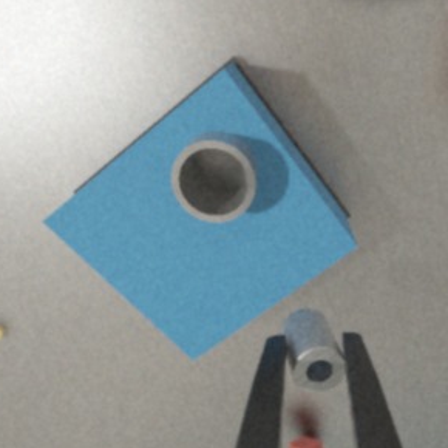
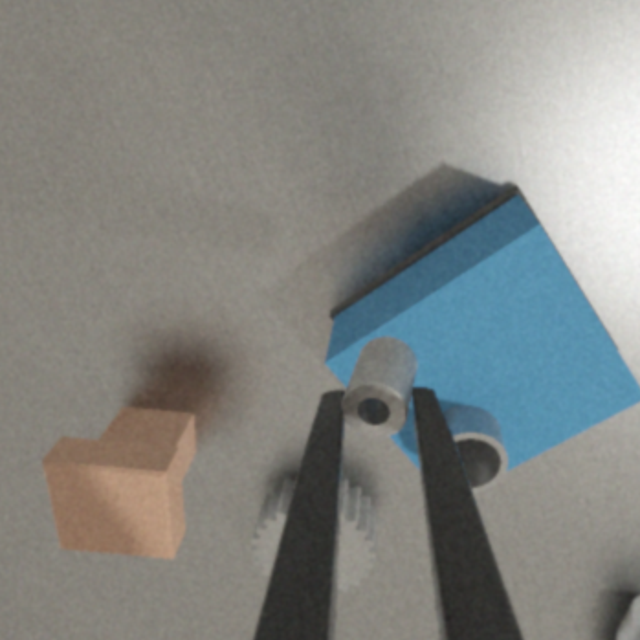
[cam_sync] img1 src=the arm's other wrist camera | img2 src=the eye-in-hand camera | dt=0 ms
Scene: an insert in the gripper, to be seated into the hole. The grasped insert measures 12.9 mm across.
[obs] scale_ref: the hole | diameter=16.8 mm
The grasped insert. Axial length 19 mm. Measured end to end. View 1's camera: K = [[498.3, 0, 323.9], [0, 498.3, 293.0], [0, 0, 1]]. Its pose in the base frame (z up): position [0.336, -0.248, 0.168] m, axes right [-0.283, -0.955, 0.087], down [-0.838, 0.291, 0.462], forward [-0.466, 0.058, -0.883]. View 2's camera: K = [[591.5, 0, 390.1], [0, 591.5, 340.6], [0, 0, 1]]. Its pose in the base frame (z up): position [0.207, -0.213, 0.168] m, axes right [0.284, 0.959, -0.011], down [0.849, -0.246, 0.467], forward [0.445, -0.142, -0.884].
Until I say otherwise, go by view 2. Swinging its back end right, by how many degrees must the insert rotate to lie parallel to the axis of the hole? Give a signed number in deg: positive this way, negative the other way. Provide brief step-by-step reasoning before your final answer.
Leading end at [387, 362]
10 mm back along its center line: [380, 387]
If it were straight, that would be at [387, 387]
The difference has a component of 6.3 px left
At about 4.91 px/mm, that's 6.3 / 4.91 = 1.3 mm
Its back end leans asin(1.3 / 10) = 7° that way, so its leading end points right
Final answer: +7

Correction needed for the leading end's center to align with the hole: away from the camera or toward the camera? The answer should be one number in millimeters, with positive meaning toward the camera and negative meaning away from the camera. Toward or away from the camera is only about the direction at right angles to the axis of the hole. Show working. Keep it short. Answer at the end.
View 2: leading end at [387, 362], hole at [469, 464]
View 1: leading end at [305, 330], hole at [213, 182]
Let g be the gap along the axis, d the offset away from view 2's camera, and s the offset to the right in view 2
s ≈ -17.2 mm
In view 2 it looks -23.8 mm out along the axis: 0.64 g + 0.76 d + 0.06 s = -23.8
In view 1 it looks 25.4 mm out along the axis: 0.29 g - 0.8 d + 0.52 s = 25.4
Solving: g = 10.8 mm, d = -39.0 mm
Final answer: -39.0
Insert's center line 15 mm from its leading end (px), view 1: [316, 362]
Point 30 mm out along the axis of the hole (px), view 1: [196, 224]
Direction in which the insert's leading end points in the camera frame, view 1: [-0.21, -0.45, 0.87]
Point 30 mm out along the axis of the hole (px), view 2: [483, 553]
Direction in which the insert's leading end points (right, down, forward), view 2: [0.14, -0.47, 0.87]
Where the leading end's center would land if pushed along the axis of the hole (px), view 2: [388, 339]
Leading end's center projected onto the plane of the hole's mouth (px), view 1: [303, 310]

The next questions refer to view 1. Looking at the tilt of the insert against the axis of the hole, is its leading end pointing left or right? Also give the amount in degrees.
Left, 7°

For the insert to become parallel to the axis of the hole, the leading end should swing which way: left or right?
Right
